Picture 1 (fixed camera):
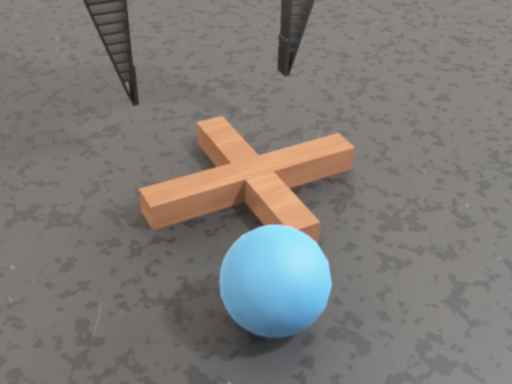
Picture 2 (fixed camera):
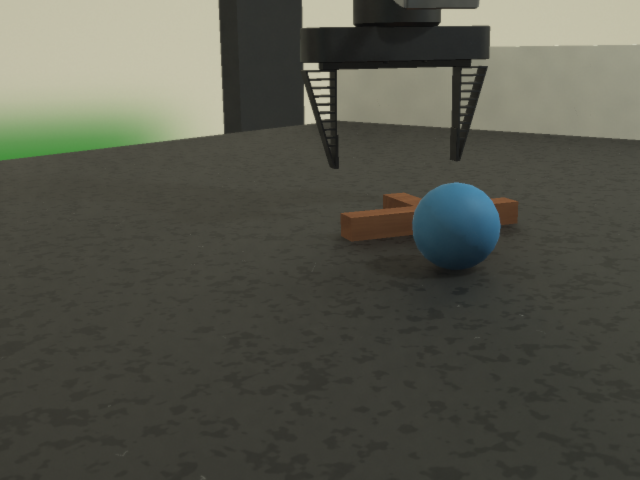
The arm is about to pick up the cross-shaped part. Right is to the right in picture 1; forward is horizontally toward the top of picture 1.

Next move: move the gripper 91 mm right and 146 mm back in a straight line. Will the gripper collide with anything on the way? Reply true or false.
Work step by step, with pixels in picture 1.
Path of the gripper's tip: [211, 86] to [369, 221]
Height above the table: 43 mm to 43 mm
After 150 mm, a finger hits the ball at [254, 230].
Answer: true
